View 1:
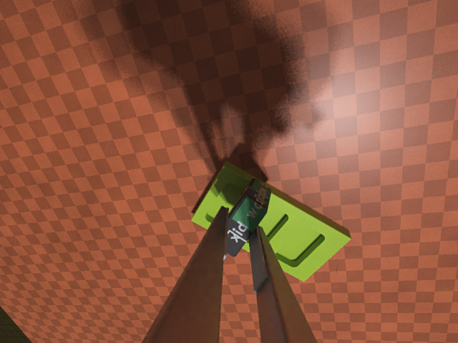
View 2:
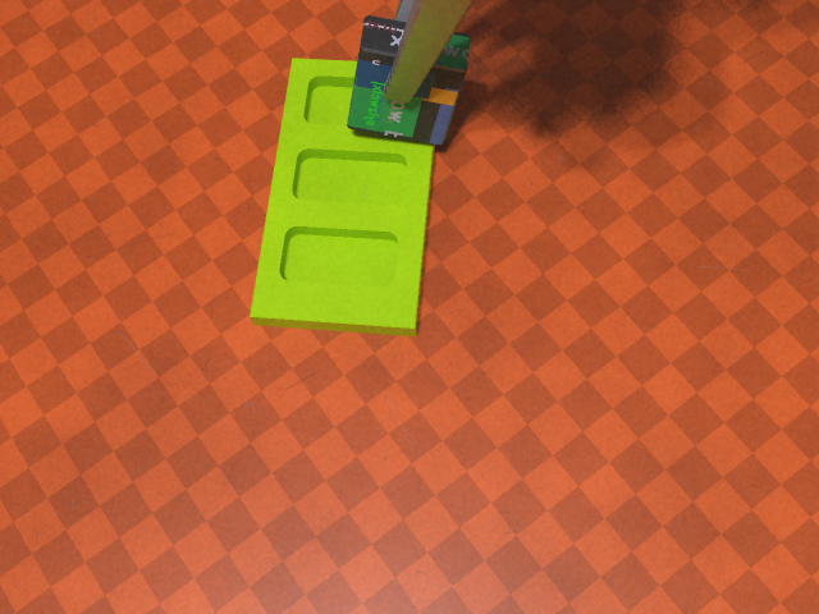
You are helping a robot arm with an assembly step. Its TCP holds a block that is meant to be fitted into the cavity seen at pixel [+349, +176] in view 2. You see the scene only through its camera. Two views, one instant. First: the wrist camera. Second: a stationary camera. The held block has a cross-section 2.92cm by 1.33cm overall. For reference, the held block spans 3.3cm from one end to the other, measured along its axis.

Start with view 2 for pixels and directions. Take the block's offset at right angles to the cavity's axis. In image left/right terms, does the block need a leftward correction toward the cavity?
Yes
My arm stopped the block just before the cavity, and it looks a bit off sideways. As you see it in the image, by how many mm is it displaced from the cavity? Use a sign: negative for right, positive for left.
-16.8 mm
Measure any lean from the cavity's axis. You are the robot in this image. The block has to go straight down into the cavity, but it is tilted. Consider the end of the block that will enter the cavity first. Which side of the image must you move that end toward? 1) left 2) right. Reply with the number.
2
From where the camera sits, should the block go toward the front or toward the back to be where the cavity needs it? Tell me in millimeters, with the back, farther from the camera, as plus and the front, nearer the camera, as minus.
-13.5 mm
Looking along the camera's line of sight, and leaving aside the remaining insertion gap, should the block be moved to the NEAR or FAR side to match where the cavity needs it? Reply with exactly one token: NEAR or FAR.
NEAR
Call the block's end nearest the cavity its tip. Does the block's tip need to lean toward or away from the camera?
It needs to lean away from the camera.
